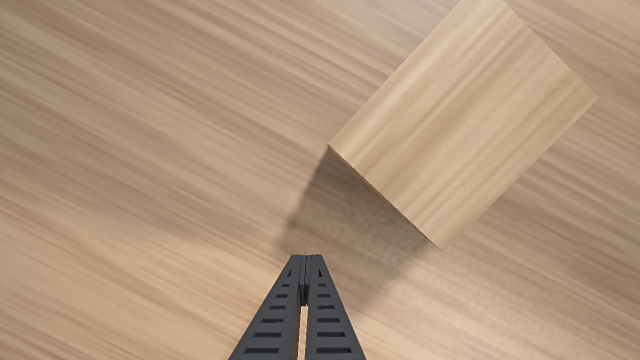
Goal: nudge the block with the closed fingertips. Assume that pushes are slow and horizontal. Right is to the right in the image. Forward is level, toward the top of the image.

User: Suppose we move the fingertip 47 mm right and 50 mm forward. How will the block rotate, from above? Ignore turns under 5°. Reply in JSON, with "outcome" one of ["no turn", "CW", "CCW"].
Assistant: {"outcome": "no turn"}

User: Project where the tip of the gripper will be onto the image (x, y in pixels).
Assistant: (410, 158)

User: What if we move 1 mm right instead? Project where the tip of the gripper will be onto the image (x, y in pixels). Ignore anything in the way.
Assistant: (308, 266)

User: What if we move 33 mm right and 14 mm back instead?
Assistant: (378, 294)

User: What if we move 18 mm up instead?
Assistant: (304, 282)

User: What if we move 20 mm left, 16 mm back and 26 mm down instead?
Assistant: (274, 276)
